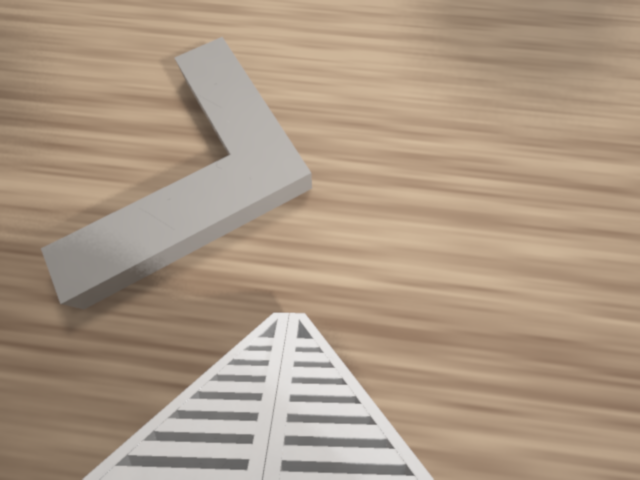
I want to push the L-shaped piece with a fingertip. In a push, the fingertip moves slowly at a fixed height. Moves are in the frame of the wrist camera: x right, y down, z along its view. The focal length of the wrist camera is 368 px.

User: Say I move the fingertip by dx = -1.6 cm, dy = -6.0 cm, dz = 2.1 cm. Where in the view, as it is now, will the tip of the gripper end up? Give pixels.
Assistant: (246, 138)

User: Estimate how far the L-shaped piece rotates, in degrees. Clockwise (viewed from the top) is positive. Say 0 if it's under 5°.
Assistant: -29
